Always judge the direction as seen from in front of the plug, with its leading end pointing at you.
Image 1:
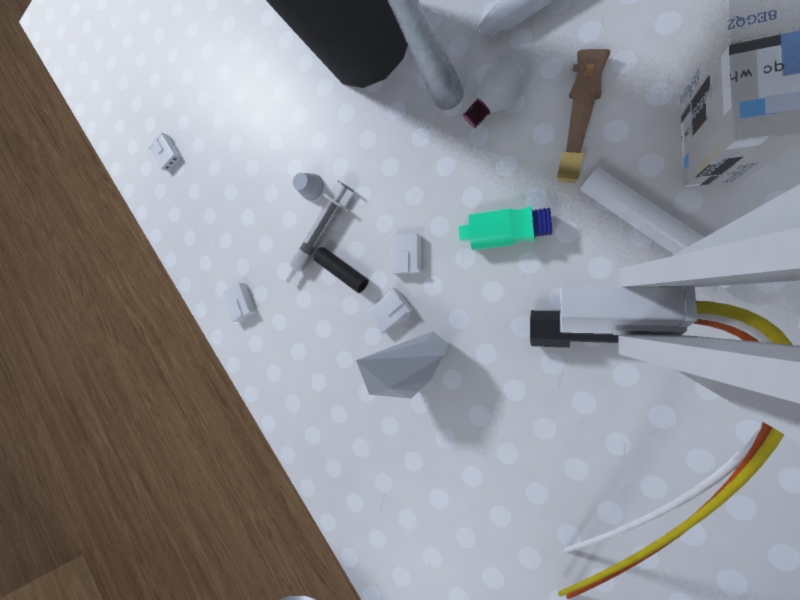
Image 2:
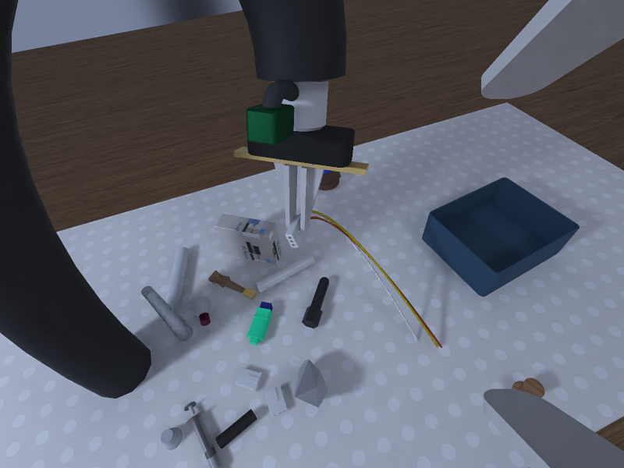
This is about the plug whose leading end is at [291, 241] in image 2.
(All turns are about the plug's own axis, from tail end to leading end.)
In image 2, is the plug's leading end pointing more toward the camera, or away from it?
Toward
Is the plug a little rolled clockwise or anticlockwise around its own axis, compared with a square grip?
Anticlockwise
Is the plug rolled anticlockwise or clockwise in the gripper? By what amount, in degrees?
Anticlockwise, 13°
